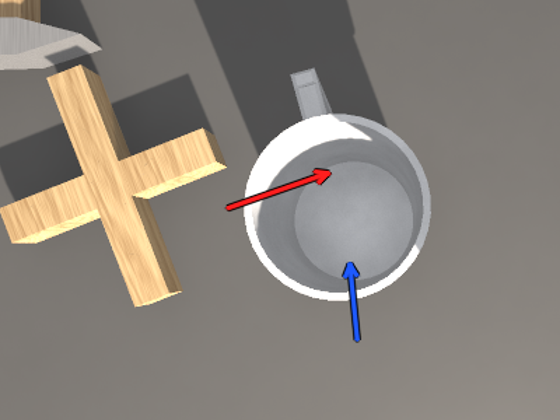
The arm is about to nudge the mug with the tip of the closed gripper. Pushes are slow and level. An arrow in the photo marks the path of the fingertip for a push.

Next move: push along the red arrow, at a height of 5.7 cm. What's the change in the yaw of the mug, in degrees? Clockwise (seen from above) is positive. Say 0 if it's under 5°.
35
